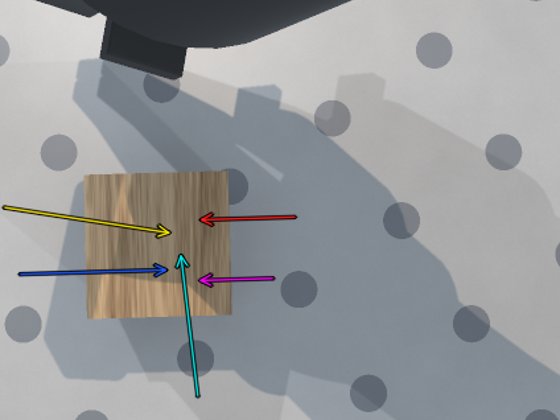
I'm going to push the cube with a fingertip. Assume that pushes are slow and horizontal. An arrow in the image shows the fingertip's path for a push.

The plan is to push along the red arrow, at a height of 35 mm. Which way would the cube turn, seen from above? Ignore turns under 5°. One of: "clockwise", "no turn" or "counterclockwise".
counterclockwise
